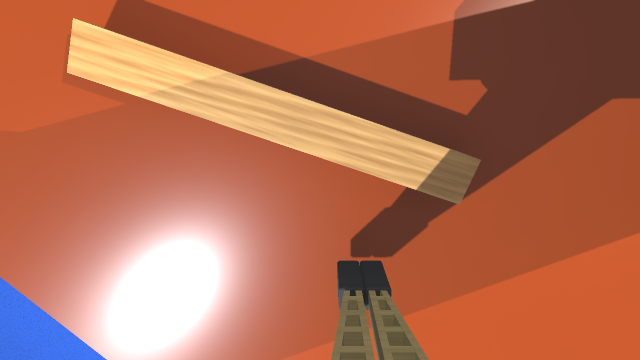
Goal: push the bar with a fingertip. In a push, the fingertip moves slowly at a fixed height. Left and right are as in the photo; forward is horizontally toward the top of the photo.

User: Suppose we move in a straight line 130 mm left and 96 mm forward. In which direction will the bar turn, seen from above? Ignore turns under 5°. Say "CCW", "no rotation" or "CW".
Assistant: no rotation
